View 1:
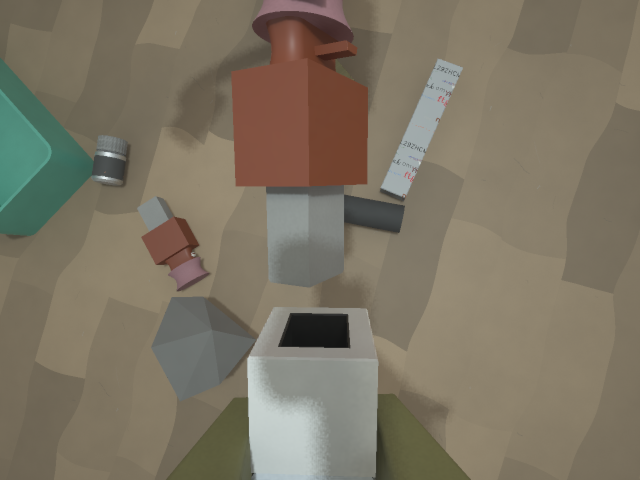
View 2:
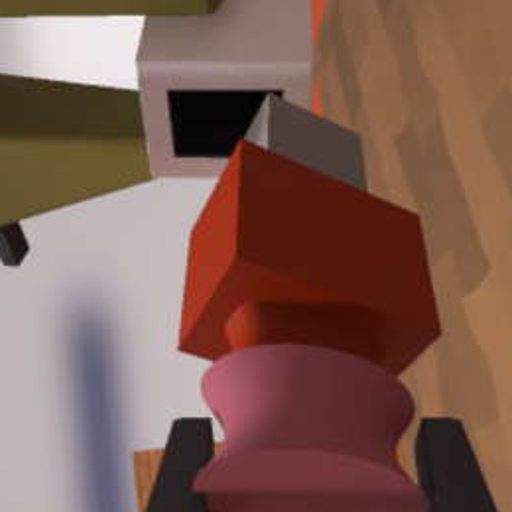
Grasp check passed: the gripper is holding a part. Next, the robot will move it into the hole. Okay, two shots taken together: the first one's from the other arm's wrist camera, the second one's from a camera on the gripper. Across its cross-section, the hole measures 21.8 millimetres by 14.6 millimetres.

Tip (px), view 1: (308, 277)
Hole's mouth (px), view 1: (316, 328)
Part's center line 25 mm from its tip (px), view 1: (306, 184)
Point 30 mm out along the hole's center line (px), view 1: (316, 203)
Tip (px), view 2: (299, 138)
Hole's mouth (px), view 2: (226, 125)
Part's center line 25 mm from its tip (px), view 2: (303, 224)
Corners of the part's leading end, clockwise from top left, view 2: (270, 92), (357, 133), (326, 179), (242, 143)
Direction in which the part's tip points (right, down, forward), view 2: [0.01, -0.78, 0.62]
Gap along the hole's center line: 9.1 mm
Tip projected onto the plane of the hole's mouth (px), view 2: (298, 111)
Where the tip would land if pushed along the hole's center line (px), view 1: (308, 309)
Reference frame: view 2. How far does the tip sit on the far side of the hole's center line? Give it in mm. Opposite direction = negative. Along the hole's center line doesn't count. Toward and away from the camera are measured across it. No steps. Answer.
-3.5
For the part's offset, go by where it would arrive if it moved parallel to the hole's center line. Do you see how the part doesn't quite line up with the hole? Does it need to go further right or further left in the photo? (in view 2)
It needs to go further left.
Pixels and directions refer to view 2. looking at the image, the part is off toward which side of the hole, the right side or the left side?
the right side
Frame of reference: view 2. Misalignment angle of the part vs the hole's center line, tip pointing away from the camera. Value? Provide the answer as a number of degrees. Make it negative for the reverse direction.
1
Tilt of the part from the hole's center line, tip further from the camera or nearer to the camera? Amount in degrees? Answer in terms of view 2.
1° further
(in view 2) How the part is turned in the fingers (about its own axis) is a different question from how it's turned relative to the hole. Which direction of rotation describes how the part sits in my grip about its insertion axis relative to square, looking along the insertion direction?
Clockwise
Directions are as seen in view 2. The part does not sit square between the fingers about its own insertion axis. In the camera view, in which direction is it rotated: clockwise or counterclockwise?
Clockwise
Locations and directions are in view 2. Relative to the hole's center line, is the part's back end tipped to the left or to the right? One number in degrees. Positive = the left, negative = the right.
0
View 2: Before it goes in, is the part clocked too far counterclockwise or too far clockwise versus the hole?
clockwise
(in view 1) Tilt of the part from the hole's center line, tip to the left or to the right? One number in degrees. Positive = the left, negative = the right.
-1
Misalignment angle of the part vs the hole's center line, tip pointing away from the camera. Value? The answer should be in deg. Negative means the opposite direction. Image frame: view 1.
0
